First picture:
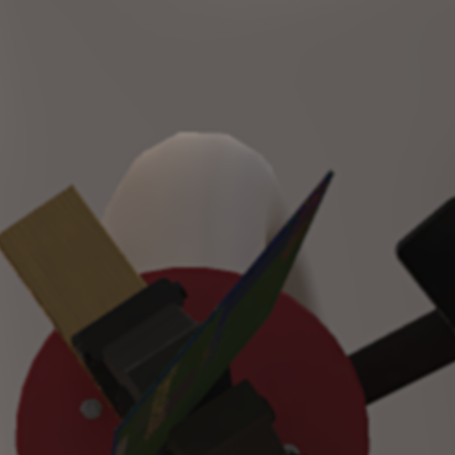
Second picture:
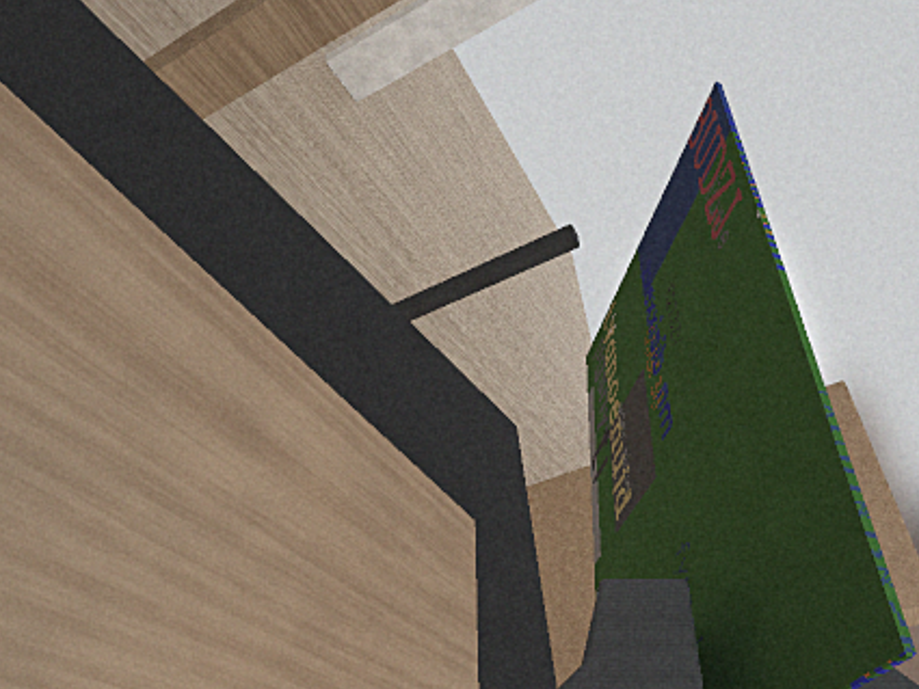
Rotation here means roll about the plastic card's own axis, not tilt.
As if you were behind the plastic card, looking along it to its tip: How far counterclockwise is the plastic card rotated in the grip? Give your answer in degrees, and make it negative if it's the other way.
-17
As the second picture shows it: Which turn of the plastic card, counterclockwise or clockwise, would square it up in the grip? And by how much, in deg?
counterclockwise, 17 degrees
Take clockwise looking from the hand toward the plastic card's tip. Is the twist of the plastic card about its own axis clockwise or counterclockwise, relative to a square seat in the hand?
clockwise
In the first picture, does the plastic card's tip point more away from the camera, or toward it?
toward
